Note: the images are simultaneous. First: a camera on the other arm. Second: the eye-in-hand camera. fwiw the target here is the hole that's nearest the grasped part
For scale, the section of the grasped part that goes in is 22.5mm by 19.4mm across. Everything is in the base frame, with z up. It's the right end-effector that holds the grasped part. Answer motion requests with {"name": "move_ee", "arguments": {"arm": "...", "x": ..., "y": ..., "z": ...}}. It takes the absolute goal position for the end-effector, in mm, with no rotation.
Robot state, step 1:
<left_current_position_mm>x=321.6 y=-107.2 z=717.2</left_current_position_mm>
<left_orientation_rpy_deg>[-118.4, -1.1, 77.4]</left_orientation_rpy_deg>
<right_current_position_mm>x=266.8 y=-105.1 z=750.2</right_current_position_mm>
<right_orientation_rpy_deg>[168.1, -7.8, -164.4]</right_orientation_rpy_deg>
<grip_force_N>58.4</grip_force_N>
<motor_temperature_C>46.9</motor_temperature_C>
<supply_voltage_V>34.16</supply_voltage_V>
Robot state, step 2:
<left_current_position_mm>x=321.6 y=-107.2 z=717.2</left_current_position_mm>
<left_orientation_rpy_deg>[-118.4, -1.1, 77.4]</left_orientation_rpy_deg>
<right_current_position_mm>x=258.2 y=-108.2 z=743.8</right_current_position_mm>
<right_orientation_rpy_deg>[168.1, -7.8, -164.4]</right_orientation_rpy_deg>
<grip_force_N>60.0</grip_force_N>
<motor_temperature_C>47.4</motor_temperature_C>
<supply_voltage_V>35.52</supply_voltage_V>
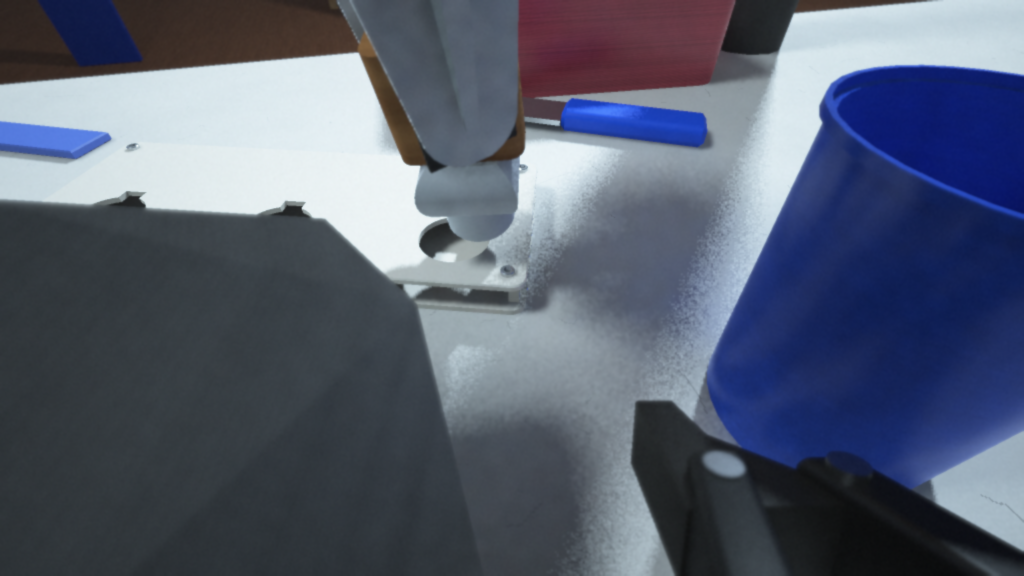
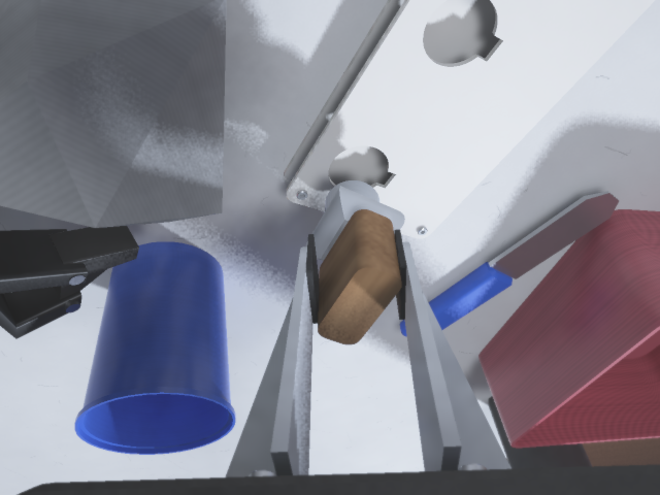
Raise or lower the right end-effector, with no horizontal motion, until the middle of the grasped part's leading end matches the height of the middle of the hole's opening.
{"name": "move_ee", "arguments": {"arm": "right", "x": 258.2, "y": -108.2, "z": 736.1}}

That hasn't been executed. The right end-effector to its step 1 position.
{"name": "move_ee", "arguments": {"arm": "right", "x": 266.8, "y": -105.1, "z": 750.2}}
